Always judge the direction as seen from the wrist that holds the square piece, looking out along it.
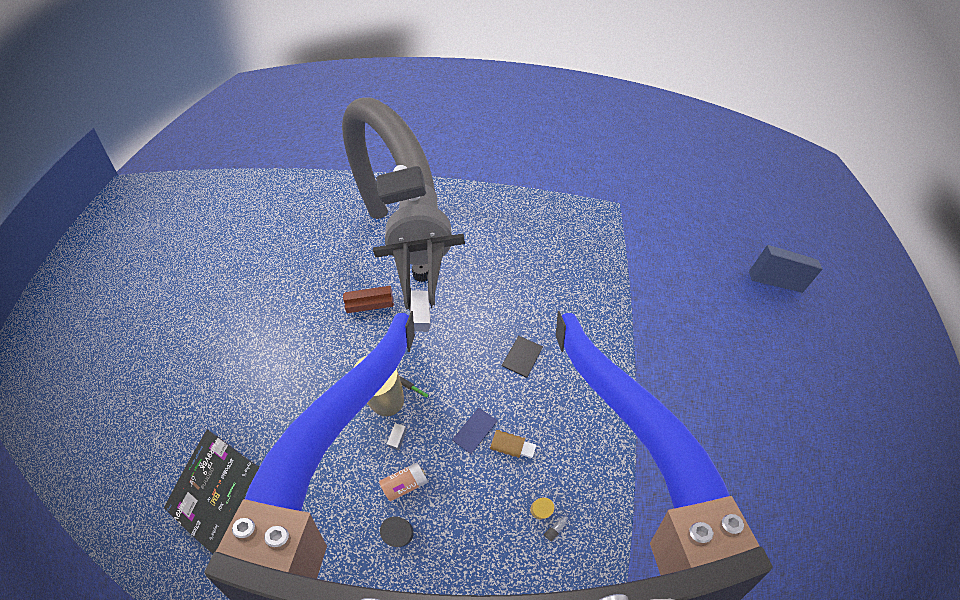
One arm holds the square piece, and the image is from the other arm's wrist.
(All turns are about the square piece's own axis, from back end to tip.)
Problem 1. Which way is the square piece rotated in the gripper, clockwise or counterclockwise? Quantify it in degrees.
Counterclockwise, 16.1 degrees
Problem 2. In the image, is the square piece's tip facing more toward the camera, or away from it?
Toward
